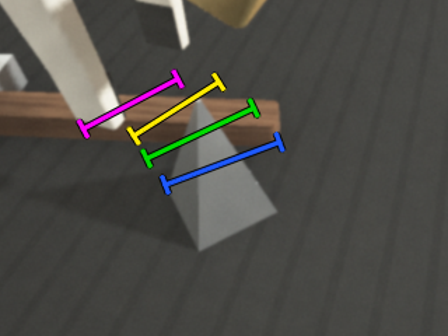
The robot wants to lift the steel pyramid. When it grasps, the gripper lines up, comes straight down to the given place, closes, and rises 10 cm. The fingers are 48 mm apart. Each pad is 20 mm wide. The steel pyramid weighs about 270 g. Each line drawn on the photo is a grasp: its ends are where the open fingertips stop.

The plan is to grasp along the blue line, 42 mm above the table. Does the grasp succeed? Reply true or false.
true
